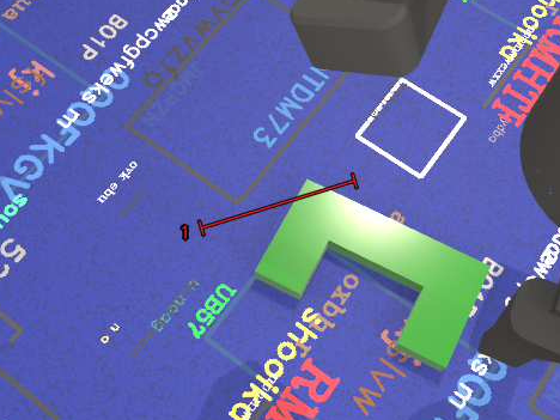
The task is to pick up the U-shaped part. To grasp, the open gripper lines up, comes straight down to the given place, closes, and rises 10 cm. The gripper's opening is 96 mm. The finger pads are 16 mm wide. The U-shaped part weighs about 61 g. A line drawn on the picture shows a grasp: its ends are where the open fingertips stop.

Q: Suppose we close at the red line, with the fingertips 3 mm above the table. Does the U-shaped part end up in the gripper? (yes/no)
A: no
